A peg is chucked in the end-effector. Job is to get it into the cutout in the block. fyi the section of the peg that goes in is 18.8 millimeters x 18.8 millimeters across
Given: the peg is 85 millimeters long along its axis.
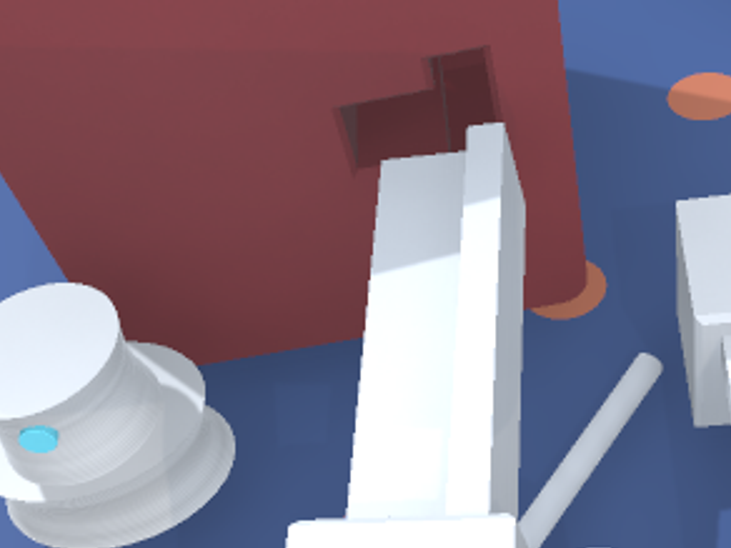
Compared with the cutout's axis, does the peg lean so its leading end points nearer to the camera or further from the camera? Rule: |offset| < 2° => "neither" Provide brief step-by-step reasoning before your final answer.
If it were straight, the peg would be seen about 40° from end-on
It's seen about 51° from end-on
Its back end leans 51 - 40 = 11° further from the camera, so its leading end points nearer to the camera
=> Nearer

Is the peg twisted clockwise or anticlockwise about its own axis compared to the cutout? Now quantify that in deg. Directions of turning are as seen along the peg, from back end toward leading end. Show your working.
Across its leading end, its midline runs from [389, 179] to [515, 166]
Matched to the cutout, that would run from [389, 177] to [515, 168]
So it's rolled about 3° anticlockwise
=> Anticlockwise, 3°

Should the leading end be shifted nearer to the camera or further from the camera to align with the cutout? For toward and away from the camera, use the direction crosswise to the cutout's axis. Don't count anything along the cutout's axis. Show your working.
Leading end at [451, 172], cutout at [421, 129]
Gap along the axis ≈ 3.2 mm
Pushed straight in, it lands at [450, 158]
Its miss has a component of 31.7 px further from the camera
Scale that way ≈ 5.54 px/mm
Offset = 31.7 / 5.54 = 5.7 mm
=> Nearer

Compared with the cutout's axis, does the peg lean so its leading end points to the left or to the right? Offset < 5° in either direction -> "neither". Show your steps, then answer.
Leading end at [451, 172]
50 mm back along its center line: [431, 488]
If it were straight, that would be at [481, 446]
The difference has a component of 54.1 px to the left
At about 8.17 px/mm, that's 54.1 / 8.17 = 6.6 mm
Its back end leans asin(6.6 / 50) = 8° that way, so its leading end points to the right
=> Right

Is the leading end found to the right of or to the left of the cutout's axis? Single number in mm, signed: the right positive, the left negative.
+3.7
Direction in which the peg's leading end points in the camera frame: [0.05, -0.89, 0.45]
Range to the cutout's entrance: 16.6 cm
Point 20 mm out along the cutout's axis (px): [429, 223]
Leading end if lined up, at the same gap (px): [422, 143]
